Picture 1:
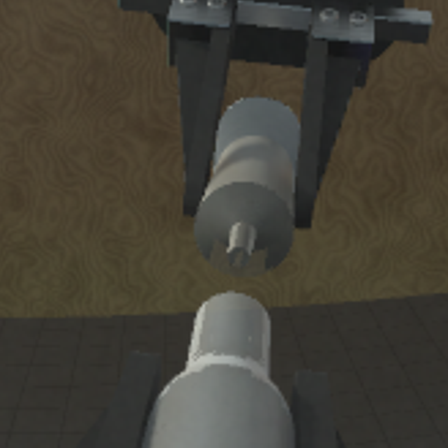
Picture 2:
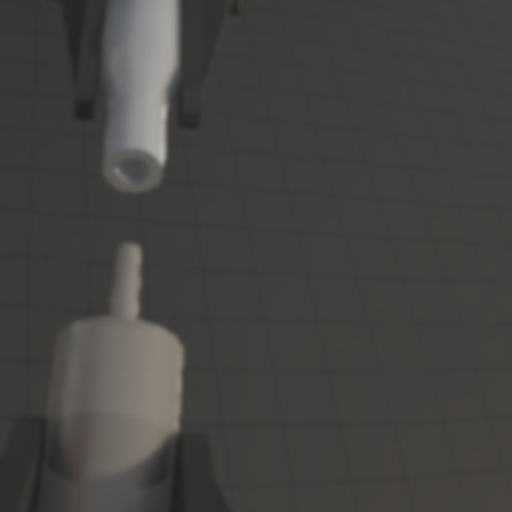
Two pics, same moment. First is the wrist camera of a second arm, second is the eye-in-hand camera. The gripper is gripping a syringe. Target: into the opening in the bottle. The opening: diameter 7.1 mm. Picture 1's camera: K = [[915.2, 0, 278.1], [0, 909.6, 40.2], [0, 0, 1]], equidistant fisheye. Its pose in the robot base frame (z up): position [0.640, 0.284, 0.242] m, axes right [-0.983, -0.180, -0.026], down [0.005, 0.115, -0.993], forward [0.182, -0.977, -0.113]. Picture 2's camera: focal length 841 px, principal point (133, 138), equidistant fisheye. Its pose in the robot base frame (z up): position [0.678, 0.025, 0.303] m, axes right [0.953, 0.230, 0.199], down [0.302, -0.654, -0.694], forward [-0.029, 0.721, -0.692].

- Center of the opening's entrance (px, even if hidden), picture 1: (232, 325)
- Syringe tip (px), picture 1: (238, 257)
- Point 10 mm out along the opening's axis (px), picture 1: (235, 300)
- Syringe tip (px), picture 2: (129, 250)
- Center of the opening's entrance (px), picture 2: (133, 170)
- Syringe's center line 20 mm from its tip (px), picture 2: (120, 345)
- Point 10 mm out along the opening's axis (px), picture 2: (130, 205)
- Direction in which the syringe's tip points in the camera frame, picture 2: [0.08, -0.74, 0.67]
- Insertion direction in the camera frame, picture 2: [0.05, -0.66, 0.75]
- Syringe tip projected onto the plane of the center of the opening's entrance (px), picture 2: (135, 161)
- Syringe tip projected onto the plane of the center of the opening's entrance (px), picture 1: (232, 311)
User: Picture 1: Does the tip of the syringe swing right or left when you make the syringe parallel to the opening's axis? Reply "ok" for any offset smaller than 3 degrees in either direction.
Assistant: ok
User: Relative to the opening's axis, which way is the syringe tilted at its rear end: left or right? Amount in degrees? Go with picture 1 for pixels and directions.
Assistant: 1 degree right
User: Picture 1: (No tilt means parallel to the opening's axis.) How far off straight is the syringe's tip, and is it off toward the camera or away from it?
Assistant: 6°, toward the camera
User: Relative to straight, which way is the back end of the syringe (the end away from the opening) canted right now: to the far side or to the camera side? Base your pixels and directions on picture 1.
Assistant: Far side
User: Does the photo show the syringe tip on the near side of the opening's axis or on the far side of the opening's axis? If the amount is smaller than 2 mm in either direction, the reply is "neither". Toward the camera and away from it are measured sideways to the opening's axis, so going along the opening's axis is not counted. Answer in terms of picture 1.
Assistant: Near side
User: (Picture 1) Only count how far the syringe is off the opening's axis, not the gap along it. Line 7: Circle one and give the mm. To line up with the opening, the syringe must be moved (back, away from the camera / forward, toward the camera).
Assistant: Back, away from the camera, 3 mm
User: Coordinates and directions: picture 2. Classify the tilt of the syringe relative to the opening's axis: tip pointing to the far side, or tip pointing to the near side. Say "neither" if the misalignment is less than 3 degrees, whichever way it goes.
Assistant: Near side
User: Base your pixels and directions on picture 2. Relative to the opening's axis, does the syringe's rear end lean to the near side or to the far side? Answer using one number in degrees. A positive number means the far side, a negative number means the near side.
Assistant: 6
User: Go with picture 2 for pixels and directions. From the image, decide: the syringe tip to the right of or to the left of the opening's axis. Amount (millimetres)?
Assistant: 0 mm
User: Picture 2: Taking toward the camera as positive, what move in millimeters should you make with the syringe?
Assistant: -3 mm
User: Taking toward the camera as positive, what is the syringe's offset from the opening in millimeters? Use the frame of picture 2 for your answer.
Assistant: 3 mm
